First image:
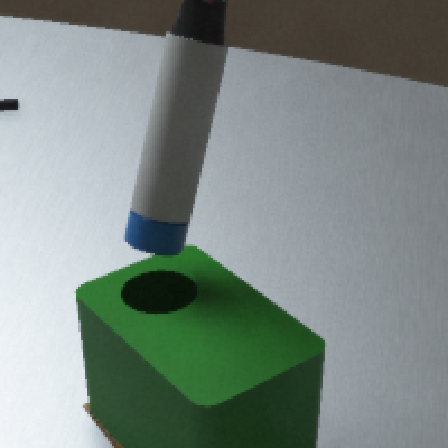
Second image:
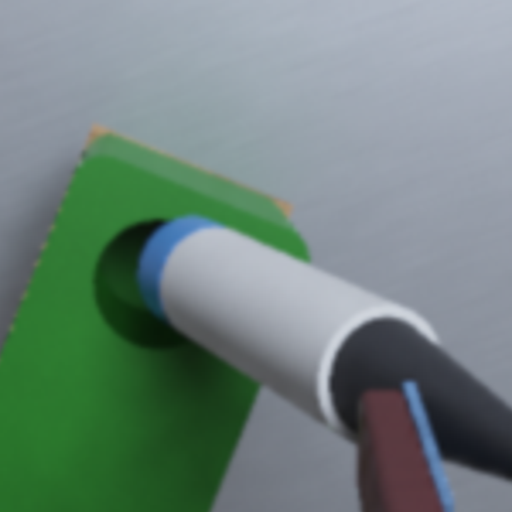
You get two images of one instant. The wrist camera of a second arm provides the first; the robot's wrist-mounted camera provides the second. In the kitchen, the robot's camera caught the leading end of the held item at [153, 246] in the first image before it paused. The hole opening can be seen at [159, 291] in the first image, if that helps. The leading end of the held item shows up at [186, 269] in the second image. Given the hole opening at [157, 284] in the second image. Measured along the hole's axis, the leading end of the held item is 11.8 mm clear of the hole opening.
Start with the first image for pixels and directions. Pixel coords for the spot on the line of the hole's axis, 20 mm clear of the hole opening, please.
[156, 234]
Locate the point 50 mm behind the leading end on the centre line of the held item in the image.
[188, 83]
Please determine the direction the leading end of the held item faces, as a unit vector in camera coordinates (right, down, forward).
[-0.19, 0.91, 0.37]
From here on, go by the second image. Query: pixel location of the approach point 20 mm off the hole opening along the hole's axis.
[159, 307]
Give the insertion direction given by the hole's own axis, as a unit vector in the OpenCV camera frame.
[0.02, 0.04, 1.00]
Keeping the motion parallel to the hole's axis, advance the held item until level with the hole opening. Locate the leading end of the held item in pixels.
[184, 257]
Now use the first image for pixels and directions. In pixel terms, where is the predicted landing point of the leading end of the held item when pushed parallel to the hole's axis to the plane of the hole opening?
[155, 279]
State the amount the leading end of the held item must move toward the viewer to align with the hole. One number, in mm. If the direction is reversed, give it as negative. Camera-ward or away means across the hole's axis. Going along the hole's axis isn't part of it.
7
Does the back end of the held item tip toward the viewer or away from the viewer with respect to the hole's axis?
away
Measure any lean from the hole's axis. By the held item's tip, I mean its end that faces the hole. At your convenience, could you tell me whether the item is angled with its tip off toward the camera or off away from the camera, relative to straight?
Toward
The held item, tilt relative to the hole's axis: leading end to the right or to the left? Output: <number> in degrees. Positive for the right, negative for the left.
-15
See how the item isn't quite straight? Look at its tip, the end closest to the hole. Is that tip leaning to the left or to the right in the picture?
Left
